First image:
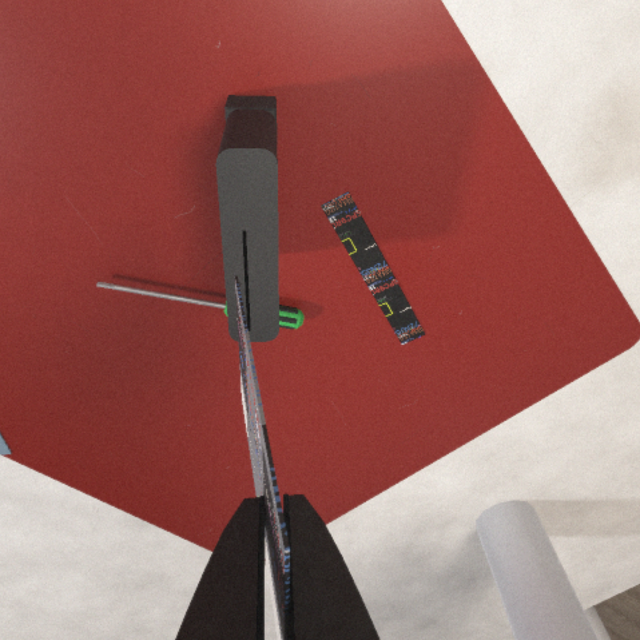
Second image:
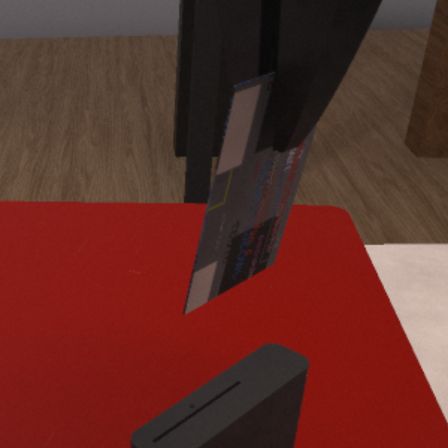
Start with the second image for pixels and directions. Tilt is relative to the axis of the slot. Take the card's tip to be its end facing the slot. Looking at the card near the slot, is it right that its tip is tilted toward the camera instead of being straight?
No

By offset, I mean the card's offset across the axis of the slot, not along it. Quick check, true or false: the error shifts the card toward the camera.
False

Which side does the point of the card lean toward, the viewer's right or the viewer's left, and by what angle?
The viewer's left, 7°

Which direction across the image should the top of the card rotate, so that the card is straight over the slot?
Left

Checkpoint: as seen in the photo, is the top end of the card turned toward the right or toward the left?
right

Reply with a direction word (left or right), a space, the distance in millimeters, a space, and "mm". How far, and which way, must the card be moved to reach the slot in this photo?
left 7.9 mm

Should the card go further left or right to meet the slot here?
left
